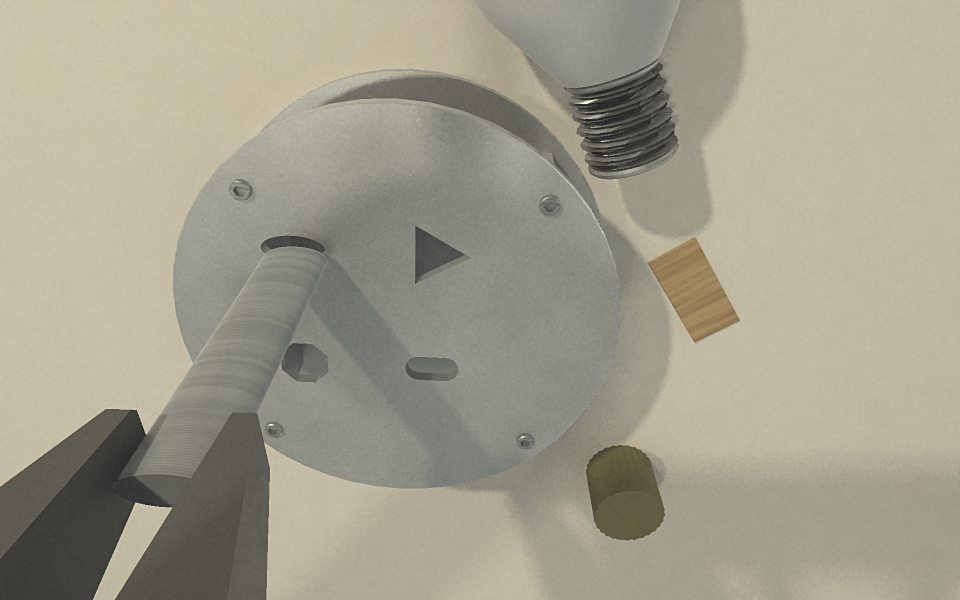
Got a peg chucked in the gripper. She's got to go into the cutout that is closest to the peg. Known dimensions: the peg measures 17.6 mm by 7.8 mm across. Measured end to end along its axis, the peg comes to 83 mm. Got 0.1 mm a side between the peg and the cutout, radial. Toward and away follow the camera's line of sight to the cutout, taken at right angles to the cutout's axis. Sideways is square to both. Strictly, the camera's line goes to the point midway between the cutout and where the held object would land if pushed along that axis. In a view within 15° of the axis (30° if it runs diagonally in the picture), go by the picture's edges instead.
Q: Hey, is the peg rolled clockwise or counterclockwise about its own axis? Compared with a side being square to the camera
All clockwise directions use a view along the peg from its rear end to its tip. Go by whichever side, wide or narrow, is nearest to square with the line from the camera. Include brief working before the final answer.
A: Across its tip, its midline runs from (264, 258) to (327, 260)
Square to the camera, that would run from (266, 243) to (324, 274)
So it's rolled about 31° counterclockwise
=> counterclockwise

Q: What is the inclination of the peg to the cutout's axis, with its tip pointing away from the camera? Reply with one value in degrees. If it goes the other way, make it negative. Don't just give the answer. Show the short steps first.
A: If it were straight, the peg would be seen about 30° from end-on
It's seen about 32° from end-on
Its rear end leans 32 - 30 = 2° away from the camera, so its tip points towards the camera
=> -2

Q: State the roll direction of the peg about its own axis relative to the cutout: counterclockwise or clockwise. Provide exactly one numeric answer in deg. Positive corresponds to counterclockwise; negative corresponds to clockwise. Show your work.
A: Across its tip, its midline runs from (264, 258) to (327, 260)
Matched to the cutout, that would run from (264, 257) to (327, 260)
So it's rolled about 1° counterclockwise
=> 1

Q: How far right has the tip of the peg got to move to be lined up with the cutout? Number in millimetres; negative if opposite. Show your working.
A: Tip at (295, 259), cutout at (293, 249)
Gap along the axis ≈ 3.4 mm
Pushed straight in, it lands at (299, 253)
Its miss has a component of 7.6 px right
Scale that way ≈ 3.75 px/mm
Offset = 7.6 / 3.75 = 2.0 mm
=> -2.0

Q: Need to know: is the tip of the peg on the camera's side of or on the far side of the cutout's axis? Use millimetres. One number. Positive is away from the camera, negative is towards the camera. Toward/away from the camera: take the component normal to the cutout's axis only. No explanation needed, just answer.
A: 0.4

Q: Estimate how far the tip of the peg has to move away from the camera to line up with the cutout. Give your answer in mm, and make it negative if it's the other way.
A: -0.4
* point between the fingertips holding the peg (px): (193, 434)
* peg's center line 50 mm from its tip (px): (233, 371)
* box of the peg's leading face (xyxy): [264, 246, 327, 271]
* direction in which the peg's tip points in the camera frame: [0.02, -0.52, 0.86]
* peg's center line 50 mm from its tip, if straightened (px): (233, 365)
